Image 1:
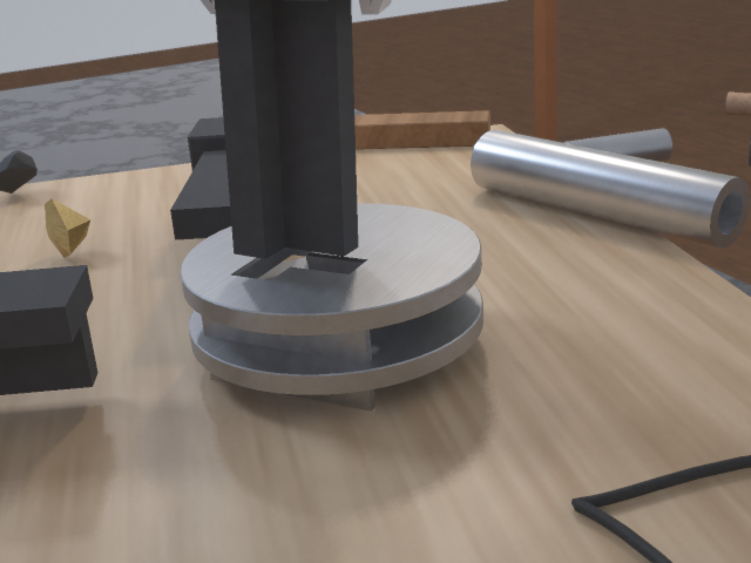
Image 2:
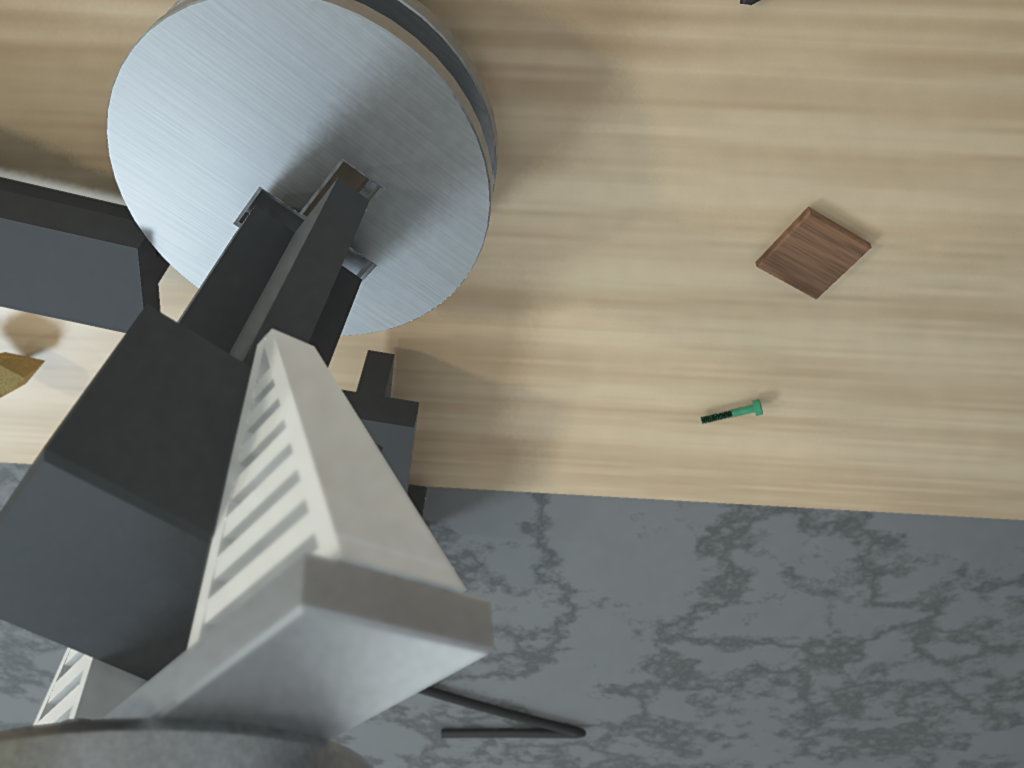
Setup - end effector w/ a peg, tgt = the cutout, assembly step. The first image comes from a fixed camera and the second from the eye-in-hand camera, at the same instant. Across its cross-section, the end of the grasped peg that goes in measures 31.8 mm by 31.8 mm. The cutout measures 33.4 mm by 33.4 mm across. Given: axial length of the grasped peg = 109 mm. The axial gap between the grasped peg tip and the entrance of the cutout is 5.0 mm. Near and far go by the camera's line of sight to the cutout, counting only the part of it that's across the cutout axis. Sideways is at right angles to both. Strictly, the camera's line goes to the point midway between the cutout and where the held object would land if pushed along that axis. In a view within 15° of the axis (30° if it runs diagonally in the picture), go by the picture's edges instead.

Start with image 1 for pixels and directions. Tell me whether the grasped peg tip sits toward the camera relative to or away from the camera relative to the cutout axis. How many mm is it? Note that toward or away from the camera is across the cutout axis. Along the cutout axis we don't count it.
Away, 1 mm
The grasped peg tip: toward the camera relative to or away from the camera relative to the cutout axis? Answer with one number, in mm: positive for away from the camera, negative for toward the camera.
1
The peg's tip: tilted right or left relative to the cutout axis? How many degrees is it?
Left, 3°
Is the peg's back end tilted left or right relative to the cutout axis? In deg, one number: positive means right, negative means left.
3
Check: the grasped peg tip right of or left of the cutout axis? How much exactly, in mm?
0 mm
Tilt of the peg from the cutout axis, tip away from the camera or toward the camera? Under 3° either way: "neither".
neither
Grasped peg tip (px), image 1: (305,244)
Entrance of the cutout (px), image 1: (308,260)
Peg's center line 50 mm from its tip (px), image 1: (297,82)
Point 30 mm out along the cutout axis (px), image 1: (299,167)
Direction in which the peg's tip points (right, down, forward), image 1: [0.02, 0.93, 0.37]
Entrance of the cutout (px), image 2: (326,219)
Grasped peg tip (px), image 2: (319,231)
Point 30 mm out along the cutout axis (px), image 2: (296,291)
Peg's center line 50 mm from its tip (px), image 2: (257,355)
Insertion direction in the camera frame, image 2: [0.06, -0.69, 0.72]
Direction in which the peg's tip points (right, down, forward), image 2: [0.07, -0.65, 0.76]
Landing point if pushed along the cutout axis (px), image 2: (324,220)
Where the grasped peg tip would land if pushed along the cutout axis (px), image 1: (307,260)
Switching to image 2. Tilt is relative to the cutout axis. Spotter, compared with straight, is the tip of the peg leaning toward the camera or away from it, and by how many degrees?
Away from the camera, 2°
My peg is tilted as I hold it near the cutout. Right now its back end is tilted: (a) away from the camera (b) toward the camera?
b
